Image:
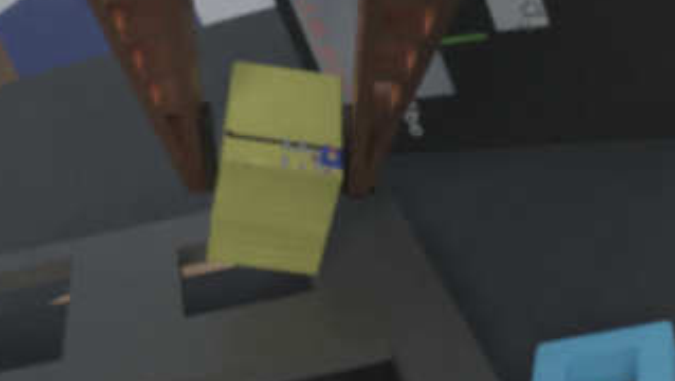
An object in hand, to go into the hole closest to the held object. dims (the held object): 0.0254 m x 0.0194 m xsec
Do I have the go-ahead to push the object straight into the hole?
No. Tilt the object's back end 15° to the left and 24° further from the camera, pivoting on its leading end. Twist it 9° anticlockwise, as seen from its back end. Shift the object 5.8 mm to the left. Then push it straight in.
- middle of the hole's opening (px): [243, 267]
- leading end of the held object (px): [264, 217]
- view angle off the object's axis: 44°
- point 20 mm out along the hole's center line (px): [223, 169]
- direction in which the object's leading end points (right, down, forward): [-0.19, 0.67, 0.72]
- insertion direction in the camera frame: [0.14, 0.89, 0.44]
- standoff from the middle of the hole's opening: 9.2 mm
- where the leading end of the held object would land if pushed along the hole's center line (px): [273, 261]
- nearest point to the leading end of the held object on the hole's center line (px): [234, 223]
